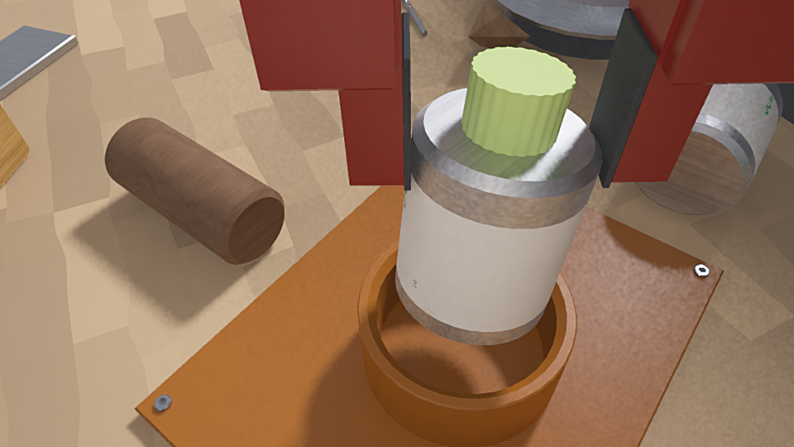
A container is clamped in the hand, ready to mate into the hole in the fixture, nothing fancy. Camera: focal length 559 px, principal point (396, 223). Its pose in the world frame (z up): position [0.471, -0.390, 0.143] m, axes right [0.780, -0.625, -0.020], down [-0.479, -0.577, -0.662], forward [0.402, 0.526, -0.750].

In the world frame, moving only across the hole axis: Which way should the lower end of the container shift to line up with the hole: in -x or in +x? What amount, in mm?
-x, 1.9 mm

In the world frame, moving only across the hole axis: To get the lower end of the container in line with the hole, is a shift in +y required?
No

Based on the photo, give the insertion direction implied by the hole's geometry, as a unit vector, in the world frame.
[0.00, 0.00, -1.00]

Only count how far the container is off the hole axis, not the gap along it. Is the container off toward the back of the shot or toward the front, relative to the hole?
Toward the back

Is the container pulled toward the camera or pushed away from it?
pushed

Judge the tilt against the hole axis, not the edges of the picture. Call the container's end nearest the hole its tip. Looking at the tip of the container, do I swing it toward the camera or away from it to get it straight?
Away

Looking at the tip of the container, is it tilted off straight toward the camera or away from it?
Toward

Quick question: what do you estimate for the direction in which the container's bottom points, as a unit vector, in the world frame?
[-0.15, -0.03, -0.99]

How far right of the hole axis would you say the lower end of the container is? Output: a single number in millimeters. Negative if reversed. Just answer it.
0.3

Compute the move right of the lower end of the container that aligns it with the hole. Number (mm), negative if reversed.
-0.3
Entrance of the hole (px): (465, 304)
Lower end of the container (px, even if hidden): (469, 288)
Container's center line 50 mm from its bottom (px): (514, 106)
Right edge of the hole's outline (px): (558, 318)
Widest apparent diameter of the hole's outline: 184 px
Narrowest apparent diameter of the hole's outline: 153 px
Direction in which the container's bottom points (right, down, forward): [-0.08, 0.74, 0.67]
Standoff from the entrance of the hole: 3.7 mm
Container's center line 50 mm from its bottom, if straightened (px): (491, 124)
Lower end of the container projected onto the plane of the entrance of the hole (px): (468, 296)
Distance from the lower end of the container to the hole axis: 2.2 mm
